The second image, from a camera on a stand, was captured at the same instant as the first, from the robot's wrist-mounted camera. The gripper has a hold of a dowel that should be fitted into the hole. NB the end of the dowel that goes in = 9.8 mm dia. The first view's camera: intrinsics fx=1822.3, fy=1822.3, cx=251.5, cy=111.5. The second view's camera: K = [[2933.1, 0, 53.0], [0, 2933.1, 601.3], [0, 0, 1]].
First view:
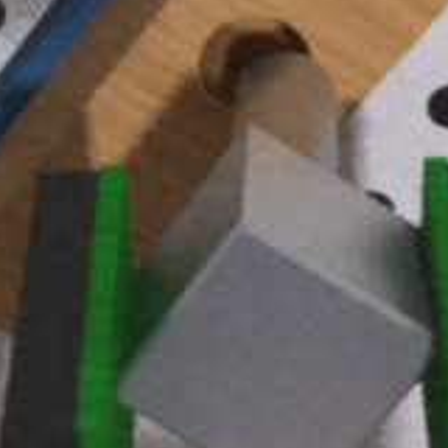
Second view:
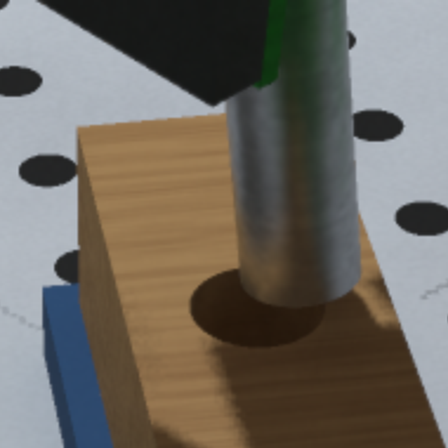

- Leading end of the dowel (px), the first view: [285, 98]
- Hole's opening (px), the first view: [255, 65]
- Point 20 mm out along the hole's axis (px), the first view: [253, 182]
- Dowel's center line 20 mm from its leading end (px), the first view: [281, 197]
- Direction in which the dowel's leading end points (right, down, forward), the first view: [0.03, -0.43, 0.90]
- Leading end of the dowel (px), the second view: [300, 274]
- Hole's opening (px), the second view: [257, 306]
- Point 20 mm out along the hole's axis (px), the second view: [264, 95]
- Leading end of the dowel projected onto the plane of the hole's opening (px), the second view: [299, 302]
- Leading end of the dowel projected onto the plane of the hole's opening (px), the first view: [284, 83]
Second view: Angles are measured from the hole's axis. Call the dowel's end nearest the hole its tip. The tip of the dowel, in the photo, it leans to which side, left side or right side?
right
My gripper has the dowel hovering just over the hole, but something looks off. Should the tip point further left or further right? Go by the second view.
Further left.
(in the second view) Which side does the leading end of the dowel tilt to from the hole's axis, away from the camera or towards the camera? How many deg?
4 degrees towards
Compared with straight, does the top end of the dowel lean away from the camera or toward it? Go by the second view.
away
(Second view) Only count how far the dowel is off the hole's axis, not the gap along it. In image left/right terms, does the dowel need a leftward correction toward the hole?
Yes
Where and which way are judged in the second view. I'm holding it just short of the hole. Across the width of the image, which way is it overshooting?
To the right.
